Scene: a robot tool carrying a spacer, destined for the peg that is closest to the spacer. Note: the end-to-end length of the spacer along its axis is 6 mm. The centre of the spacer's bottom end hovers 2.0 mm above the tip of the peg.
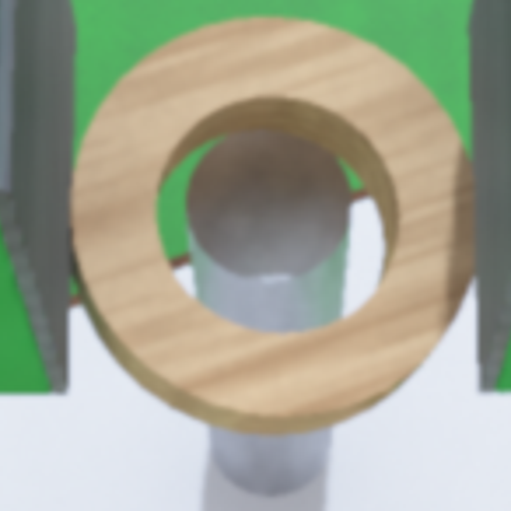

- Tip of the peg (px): (269, 202)
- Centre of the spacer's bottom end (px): (266, 243)
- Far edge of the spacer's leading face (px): (267, 55)
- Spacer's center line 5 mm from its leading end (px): (277, 216)
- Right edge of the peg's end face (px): (352, 201)
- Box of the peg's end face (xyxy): [185, 125, 352, 281]
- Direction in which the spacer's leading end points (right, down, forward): [-0.13, 0.15, 0.98]
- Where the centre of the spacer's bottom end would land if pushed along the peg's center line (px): (266, 255)
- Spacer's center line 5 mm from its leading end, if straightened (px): (266, 209)
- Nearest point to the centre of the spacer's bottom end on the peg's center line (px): (268, 189)
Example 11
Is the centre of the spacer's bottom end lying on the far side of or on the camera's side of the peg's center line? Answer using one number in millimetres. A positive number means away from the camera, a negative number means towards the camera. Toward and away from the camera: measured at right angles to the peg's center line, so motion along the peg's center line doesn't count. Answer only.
-3.6
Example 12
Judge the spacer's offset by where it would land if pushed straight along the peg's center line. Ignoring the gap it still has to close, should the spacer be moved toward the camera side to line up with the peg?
No
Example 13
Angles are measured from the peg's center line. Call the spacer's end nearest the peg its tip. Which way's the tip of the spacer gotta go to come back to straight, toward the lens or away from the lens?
Toward
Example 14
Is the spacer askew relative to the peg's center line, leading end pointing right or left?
Left
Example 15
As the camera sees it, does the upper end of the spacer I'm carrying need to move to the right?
No
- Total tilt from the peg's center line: 9°
